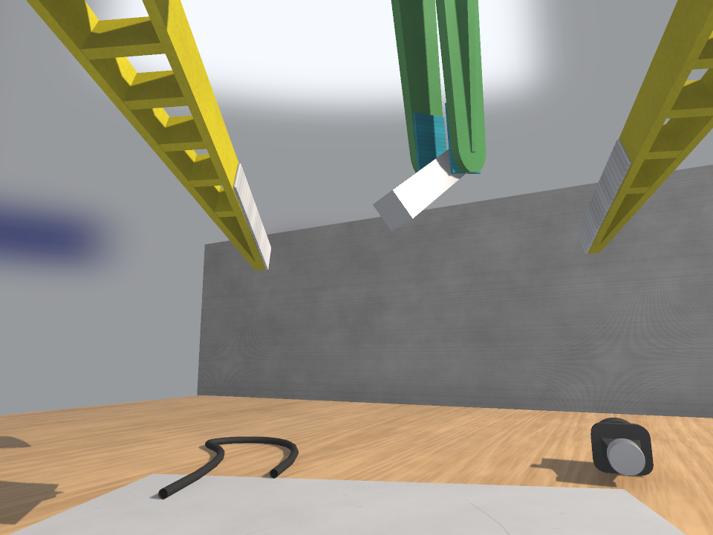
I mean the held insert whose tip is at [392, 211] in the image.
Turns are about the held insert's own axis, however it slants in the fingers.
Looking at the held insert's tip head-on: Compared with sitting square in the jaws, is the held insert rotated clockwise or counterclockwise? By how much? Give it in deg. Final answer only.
Counterclockwise, 20 deg

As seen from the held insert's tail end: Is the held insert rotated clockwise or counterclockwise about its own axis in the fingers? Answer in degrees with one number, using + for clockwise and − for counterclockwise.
+20
